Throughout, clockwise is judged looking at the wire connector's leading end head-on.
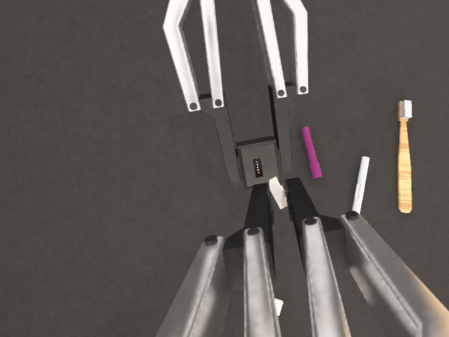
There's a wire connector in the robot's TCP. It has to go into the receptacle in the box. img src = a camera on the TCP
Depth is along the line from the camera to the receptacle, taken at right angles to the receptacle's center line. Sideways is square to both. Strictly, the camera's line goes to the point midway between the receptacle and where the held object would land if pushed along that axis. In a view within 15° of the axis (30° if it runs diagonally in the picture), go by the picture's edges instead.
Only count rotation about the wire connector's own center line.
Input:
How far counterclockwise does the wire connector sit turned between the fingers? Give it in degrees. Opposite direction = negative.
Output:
-18
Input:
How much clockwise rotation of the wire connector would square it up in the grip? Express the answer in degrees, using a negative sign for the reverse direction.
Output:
-18
